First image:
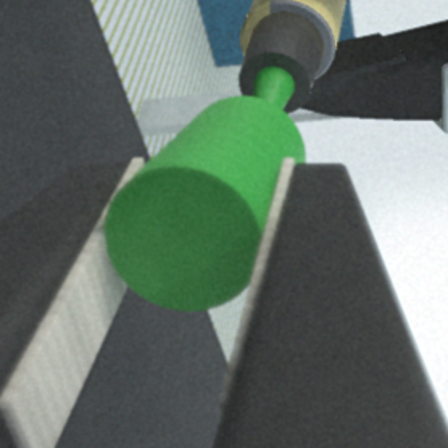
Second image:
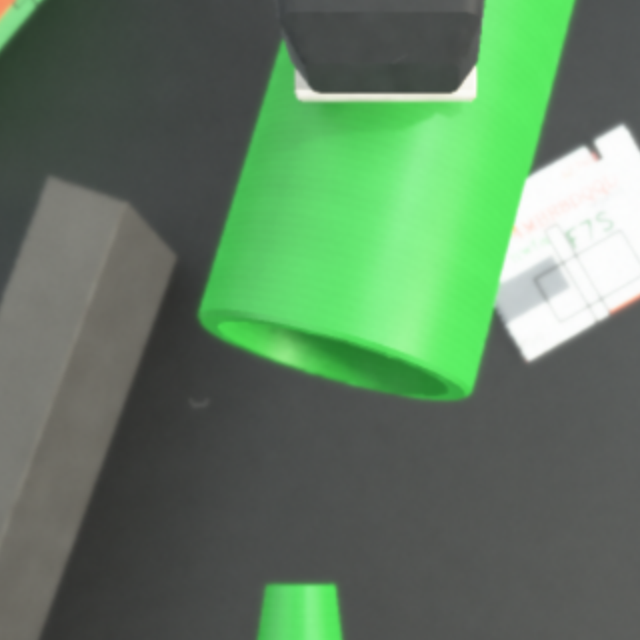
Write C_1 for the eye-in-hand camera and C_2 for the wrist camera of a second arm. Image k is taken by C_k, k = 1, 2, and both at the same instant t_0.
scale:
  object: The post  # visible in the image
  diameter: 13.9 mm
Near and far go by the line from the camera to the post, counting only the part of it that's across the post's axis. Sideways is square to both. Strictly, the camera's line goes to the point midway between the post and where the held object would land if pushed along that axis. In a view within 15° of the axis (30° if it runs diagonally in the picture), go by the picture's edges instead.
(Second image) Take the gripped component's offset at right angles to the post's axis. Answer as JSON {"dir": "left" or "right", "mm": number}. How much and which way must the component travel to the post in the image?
{"dir": "left", "mm": 2}
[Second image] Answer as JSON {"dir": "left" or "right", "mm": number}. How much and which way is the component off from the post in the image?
{"dir": "right", "mm": 2}
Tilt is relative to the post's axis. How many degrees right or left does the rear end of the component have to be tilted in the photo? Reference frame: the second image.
15° left.
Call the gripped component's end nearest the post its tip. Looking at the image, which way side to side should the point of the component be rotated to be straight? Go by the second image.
Right
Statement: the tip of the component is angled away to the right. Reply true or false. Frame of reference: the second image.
false
